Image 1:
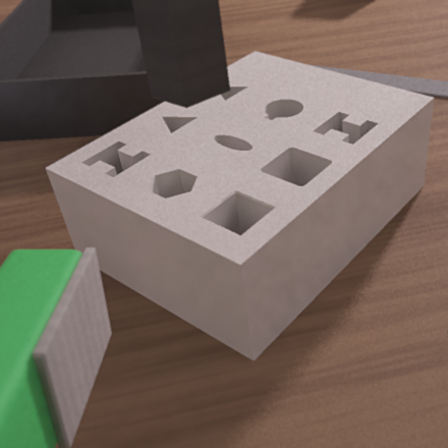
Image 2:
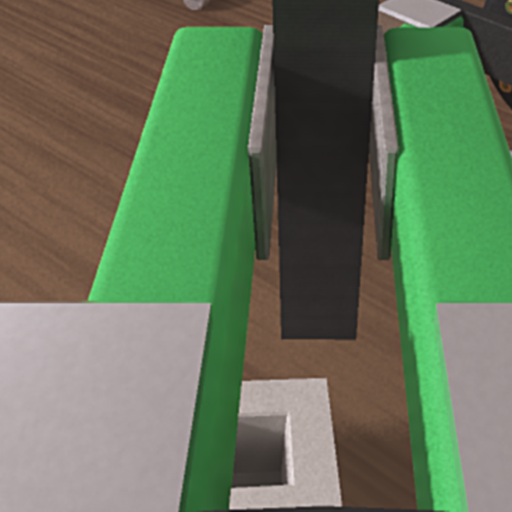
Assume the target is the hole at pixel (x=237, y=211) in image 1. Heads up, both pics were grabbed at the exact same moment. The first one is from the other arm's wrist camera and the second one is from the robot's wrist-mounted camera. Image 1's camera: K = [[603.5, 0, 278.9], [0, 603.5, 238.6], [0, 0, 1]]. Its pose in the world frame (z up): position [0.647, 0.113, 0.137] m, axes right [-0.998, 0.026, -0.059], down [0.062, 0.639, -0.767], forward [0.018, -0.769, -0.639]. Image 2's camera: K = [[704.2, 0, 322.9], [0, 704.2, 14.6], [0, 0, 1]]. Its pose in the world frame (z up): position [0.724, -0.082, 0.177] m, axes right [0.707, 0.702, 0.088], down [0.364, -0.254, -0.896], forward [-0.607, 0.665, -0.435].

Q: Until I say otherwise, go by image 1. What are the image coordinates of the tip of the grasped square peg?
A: [191, 94]
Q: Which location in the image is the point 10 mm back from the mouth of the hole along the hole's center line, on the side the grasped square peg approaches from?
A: [233, 181]
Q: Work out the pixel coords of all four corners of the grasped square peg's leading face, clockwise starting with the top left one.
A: [151, 97], [195, 81], [230, 90], [186, 108]
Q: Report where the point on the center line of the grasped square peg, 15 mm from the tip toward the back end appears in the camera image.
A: [179, 25]
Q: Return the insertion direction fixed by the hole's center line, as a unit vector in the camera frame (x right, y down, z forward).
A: [0.06, 0.77, 0.64]
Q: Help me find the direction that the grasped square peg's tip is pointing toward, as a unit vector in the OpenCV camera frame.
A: [0.09, 0.84, 0.54]
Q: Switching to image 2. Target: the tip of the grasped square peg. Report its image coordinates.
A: [318, 306]
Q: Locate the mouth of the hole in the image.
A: [253, 448]
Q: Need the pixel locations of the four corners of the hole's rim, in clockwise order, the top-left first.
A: [219, 416], [287, 413], [291, 483], [217, 487]
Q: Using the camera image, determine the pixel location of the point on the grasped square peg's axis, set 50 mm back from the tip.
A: [323, 78]
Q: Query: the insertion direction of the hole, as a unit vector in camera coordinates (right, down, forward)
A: [-0.09, 0.90, 0.44]
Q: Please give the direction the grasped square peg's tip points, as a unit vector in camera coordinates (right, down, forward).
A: [-0.02, 0.85, 0.53]
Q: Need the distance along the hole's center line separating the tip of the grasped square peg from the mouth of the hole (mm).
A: 39.3 mm
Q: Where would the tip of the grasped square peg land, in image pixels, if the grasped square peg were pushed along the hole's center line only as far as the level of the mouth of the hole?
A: [302, 447]
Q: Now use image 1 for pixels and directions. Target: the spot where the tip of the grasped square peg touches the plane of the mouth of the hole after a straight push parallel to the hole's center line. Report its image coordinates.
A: [213, 229]
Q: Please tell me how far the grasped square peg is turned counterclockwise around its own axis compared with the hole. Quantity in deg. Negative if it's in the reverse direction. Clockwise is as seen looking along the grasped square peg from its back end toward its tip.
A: -6
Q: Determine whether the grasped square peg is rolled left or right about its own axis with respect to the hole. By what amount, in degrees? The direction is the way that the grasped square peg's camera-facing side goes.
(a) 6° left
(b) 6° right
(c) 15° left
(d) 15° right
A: a
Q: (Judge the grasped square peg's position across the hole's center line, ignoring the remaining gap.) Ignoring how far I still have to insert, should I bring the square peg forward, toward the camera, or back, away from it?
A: I should bring it back.
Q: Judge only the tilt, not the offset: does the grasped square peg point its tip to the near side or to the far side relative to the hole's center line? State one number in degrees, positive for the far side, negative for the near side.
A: -7
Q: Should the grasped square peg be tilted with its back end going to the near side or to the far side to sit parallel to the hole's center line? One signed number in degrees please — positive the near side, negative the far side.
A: 7
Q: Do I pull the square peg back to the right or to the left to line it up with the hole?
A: right
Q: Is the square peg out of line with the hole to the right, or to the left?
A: left
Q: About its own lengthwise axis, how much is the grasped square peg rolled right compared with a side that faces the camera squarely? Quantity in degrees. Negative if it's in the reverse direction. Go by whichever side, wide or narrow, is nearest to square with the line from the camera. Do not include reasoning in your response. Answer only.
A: 36
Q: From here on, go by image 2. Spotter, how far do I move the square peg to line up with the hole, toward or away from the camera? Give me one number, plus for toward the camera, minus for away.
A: +1.1 mm
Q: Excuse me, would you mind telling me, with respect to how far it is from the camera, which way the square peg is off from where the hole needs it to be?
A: Too far from the camera
